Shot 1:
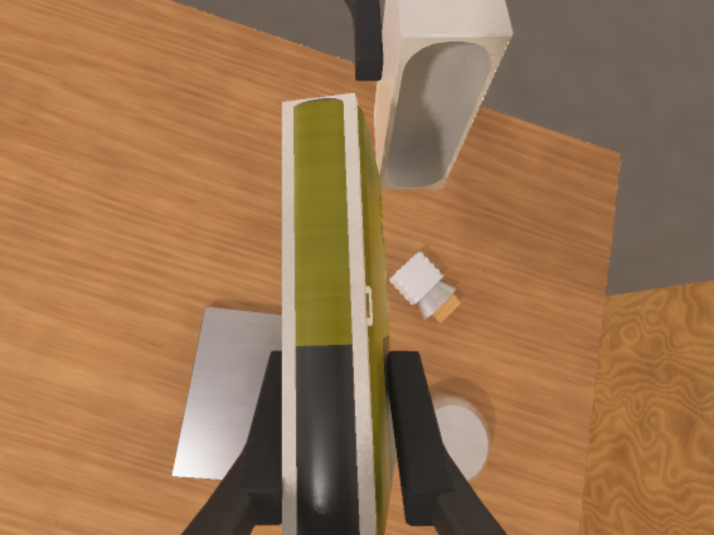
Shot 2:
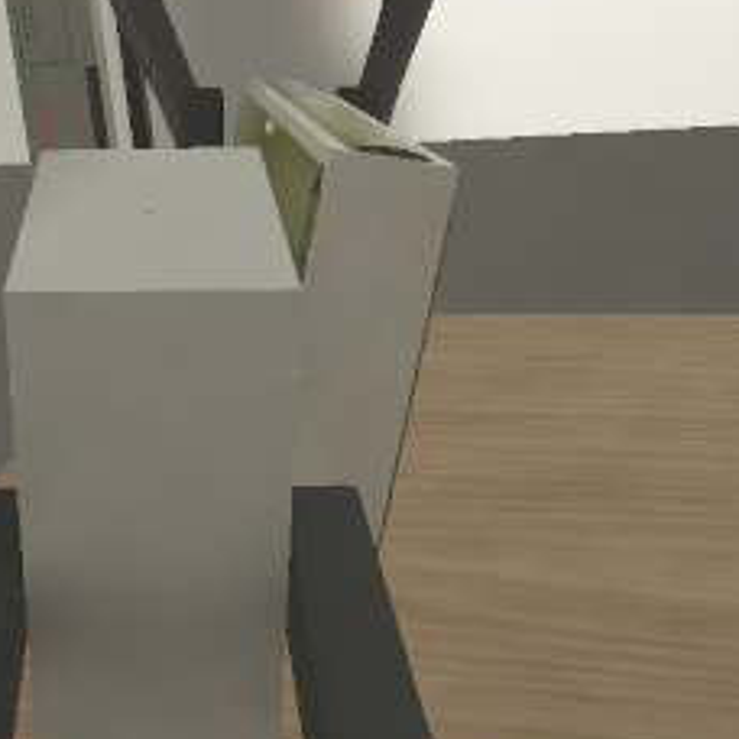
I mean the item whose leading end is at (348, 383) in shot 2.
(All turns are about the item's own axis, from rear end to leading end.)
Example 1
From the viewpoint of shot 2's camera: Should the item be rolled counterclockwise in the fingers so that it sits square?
Yes
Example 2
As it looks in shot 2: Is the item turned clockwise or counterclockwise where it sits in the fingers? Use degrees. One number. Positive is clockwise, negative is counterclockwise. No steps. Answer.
10
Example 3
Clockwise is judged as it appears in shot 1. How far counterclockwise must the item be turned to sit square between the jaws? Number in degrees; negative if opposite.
-10
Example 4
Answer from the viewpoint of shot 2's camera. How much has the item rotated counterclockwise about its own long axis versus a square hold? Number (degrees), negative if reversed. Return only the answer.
-10
